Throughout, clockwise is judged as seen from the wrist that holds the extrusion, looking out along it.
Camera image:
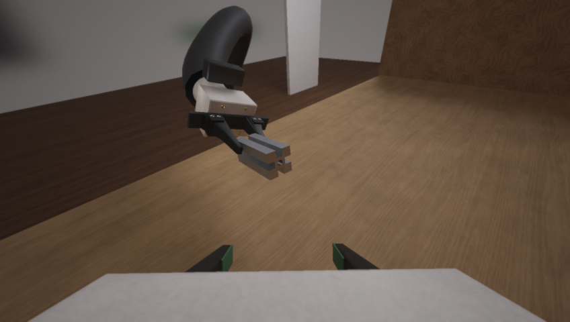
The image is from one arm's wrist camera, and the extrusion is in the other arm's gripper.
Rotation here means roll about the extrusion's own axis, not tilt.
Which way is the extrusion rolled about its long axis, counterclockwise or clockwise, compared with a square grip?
Clockwise

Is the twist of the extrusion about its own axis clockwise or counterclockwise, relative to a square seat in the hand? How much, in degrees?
Clockwise, 16°
